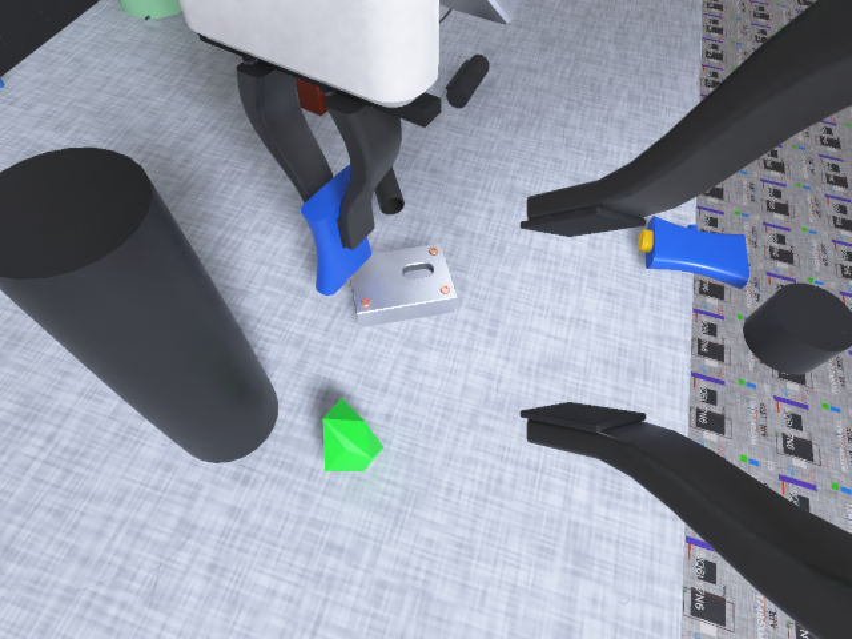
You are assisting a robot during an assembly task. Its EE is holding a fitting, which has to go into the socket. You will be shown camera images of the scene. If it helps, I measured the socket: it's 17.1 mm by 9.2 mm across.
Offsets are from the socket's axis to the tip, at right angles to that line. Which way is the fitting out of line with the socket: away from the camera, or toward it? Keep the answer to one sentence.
It is out of line toward the camera.
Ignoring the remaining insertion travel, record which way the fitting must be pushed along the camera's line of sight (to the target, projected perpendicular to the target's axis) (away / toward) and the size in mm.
Away, 4 mm
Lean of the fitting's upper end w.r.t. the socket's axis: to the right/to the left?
Right
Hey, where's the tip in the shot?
(345, 274)
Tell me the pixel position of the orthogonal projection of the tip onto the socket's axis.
(418, 266)
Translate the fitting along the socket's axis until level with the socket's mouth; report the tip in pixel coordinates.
(345, 279)
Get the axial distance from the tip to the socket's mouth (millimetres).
4
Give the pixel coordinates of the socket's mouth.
(418, 270)
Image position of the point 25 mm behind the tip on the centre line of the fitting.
(342, 244)
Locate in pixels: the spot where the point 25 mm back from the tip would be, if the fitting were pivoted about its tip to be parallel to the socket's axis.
(340, 244)
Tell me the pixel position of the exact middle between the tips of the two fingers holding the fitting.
(343, 231)
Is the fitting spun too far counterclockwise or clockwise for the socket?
Counterclockwise
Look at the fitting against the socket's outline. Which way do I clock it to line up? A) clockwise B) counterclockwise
A
